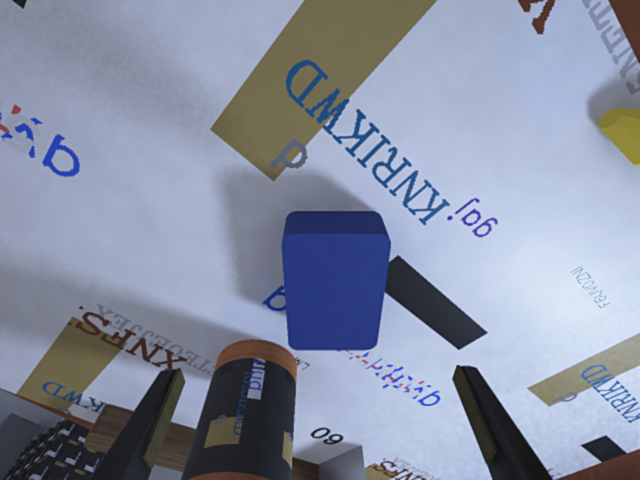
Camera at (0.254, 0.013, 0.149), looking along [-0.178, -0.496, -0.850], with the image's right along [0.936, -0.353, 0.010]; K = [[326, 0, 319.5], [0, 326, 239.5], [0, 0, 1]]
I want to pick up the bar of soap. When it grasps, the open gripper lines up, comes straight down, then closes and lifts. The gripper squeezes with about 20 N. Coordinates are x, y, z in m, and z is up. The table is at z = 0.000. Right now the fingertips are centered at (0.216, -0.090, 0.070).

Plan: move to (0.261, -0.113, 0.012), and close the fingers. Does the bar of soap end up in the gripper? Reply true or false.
false

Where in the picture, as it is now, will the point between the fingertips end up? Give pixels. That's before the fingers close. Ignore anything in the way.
(410, 286)

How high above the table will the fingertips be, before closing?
0.012 m
